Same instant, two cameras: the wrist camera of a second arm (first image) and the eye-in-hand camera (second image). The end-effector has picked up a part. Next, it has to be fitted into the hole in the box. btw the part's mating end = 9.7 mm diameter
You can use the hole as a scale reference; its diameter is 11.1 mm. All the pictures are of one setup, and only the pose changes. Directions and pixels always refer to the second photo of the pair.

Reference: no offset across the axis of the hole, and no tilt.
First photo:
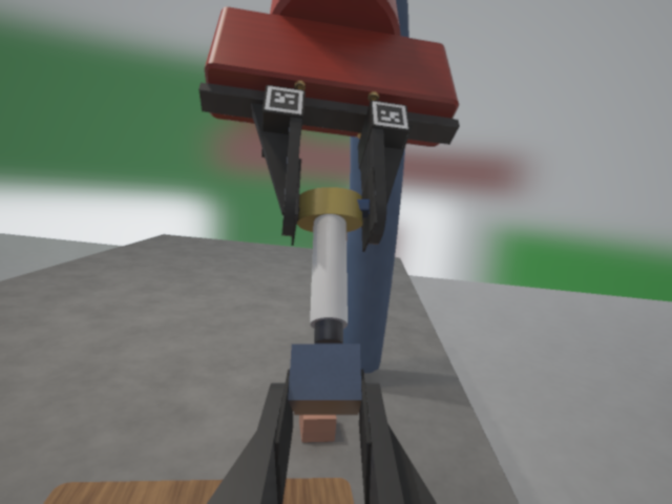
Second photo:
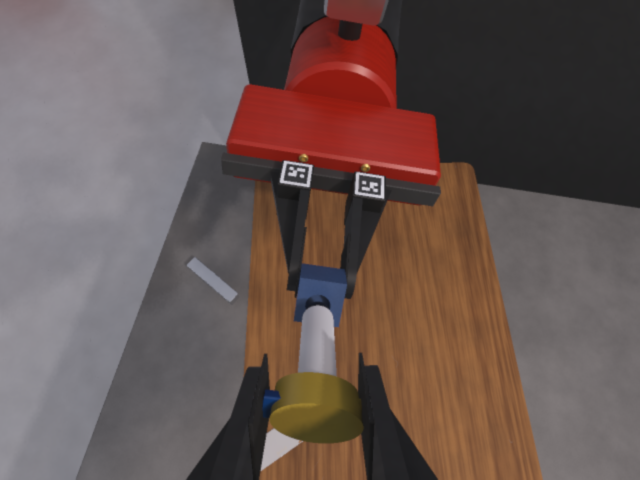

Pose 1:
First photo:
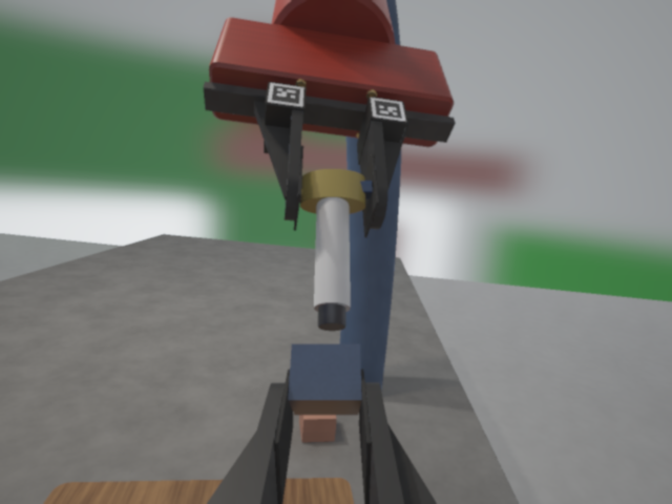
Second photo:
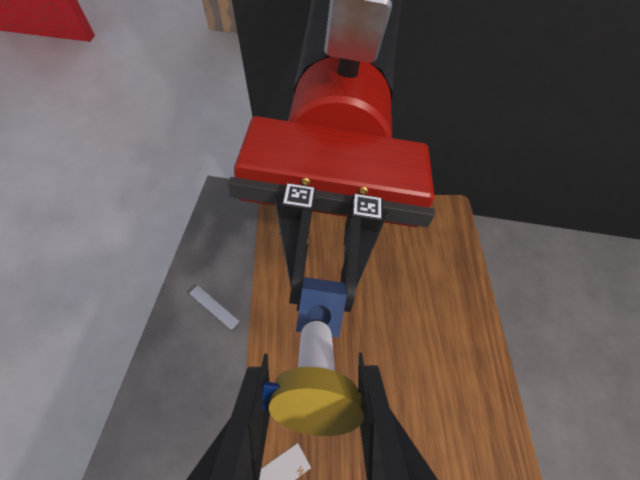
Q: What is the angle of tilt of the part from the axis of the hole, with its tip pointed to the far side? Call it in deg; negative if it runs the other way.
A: +6
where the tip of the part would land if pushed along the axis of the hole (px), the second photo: (316, 319)

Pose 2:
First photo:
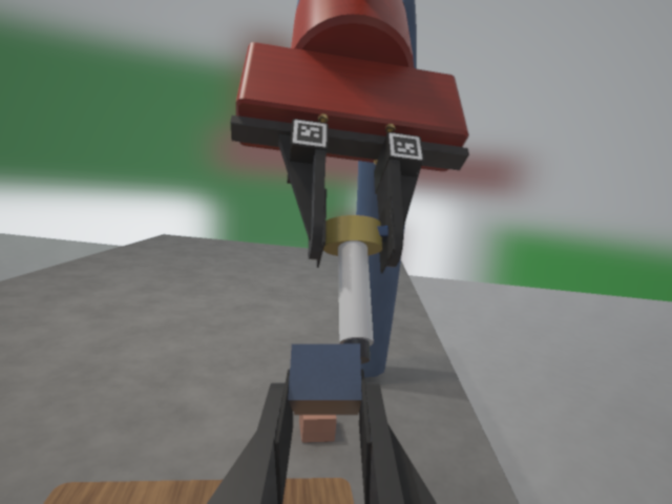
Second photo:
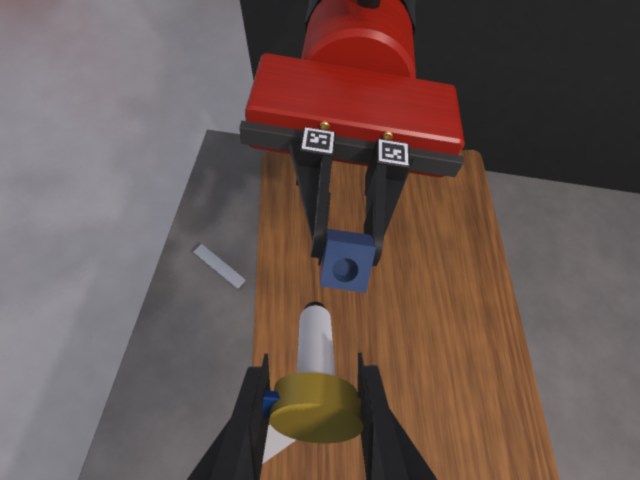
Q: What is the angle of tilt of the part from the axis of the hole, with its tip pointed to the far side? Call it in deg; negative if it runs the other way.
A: 0
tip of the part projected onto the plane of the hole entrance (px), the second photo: (315, 305)

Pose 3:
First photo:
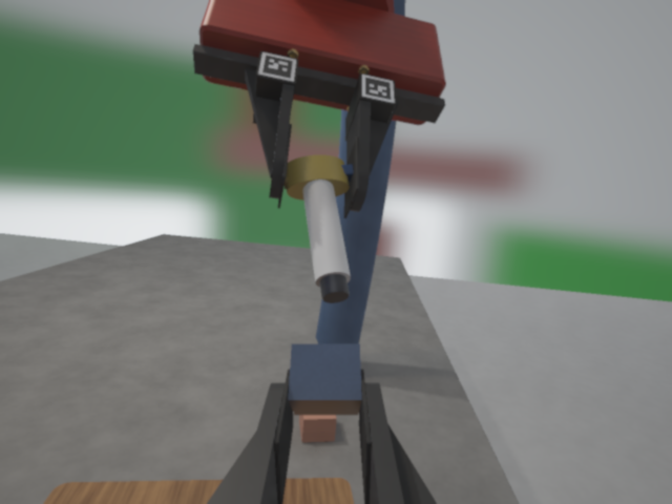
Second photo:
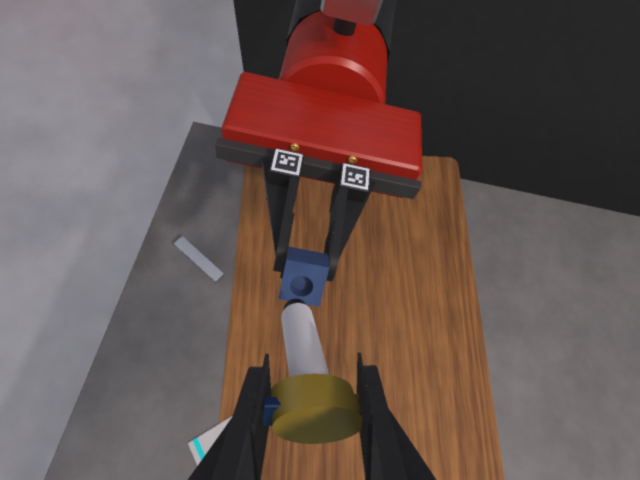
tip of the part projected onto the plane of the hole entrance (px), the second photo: (296, 284)
